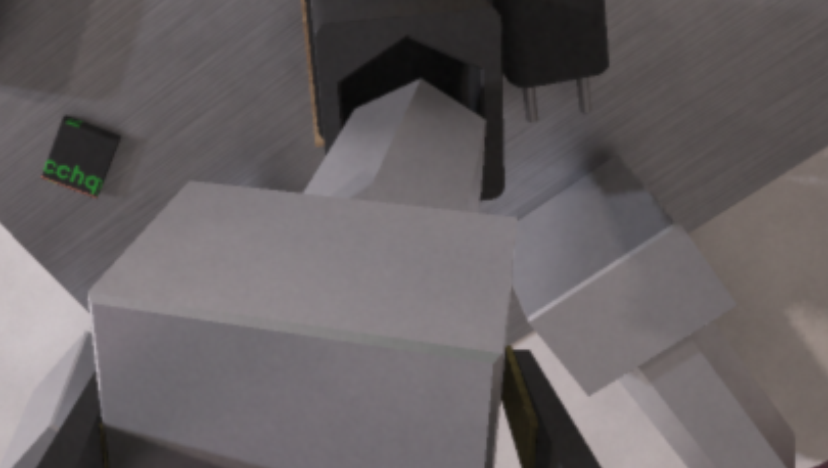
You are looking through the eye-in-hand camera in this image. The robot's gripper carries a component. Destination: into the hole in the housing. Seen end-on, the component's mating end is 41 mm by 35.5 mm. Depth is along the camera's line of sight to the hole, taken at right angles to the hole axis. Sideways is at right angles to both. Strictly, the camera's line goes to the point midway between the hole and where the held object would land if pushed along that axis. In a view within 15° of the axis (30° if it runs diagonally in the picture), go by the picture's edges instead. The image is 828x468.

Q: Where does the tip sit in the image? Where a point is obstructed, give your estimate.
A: (418, 147)
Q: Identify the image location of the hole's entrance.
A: (412, 115)
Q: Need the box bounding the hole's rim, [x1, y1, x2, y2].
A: [341, 42, 482, 184]
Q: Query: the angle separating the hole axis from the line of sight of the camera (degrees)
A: 21.2
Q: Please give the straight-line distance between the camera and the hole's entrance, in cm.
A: 25.5 cm
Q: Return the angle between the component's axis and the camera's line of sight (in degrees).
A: 24.3
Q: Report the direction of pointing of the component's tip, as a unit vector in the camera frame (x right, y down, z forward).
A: [0.25, -0.36, 0.90]
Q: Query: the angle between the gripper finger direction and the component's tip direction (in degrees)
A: 14.5
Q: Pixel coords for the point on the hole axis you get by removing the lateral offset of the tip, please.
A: (417, 129)
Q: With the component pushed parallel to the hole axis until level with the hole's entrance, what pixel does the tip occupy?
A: (413, 133)
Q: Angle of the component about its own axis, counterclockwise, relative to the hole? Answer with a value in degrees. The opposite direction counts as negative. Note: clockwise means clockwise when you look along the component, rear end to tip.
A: -5.3
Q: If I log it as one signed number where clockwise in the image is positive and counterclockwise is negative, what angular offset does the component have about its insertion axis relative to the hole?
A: 5.3°
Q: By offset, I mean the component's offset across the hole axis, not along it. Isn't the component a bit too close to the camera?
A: No
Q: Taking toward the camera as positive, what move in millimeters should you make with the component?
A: 5 mm
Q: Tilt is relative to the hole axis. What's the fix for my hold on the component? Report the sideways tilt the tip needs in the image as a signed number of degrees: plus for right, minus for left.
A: -15.4°
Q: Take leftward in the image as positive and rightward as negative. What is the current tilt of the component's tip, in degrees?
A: -15.4°
